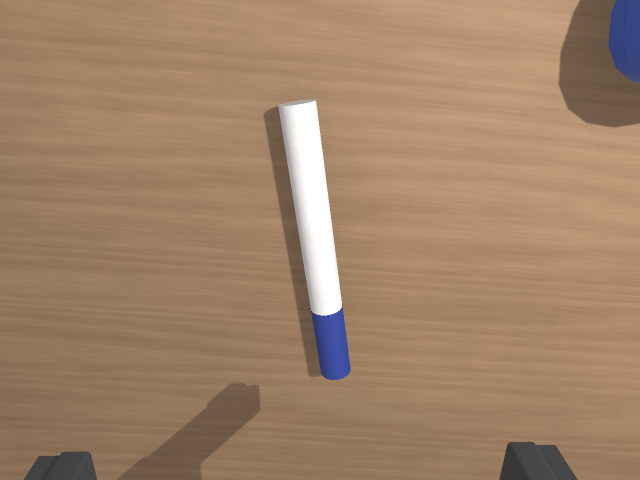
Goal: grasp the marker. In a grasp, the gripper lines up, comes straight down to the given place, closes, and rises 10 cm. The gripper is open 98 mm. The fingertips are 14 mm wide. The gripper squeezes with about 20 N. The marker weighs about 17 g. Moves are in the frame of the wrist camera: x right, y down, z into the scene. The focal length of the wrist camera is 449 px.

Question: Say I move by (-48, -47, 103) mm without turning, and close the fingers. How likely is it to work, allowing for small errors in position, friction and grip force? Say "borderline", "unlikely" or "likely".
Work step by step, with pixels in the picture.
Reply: Open fingertips: (103, 260) and (312, 259)
Their height above the table: 10 mm
Way in: a finger hits the marker at (322, 279).
Answer: unlikely

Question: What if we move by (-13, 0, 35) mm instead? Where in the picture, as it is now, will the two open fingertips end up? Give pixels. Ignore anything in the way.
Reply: (111, 417) and (417, 412)

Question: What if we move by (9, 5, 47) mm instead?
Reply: (192, 417) and (473, 411)

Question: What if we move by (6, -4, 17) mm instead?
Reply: (148, 429) and (497, 422)

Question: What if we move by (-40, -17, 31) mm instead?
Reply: (16, 368) and (334, 364)
